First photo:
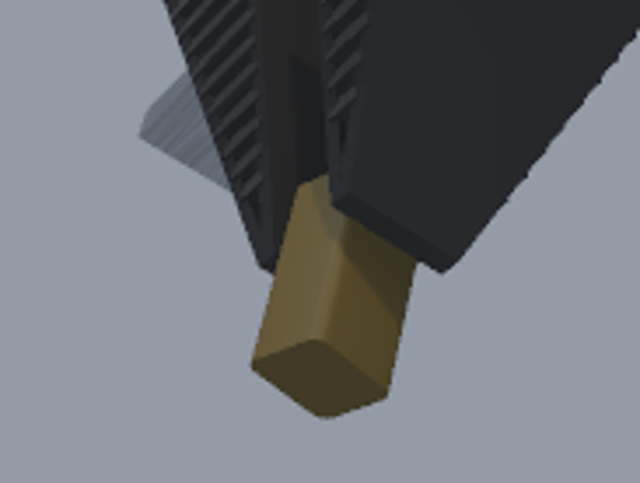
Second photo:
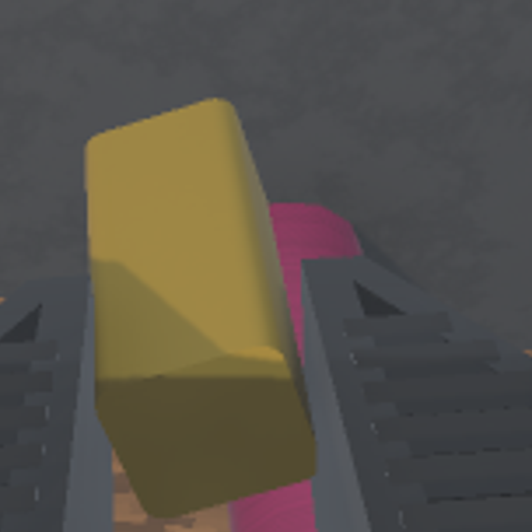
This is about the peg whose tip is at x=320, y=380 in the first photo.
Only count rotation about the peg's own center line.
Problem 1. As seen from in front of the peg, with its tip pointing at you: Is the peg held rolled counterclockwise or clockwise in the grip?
Clockwise
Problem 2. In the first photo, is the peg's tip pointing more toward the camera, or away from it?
Toward
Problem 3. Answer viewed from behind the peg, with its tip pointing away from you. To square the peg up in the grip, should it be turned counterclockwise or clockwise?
Clockwise
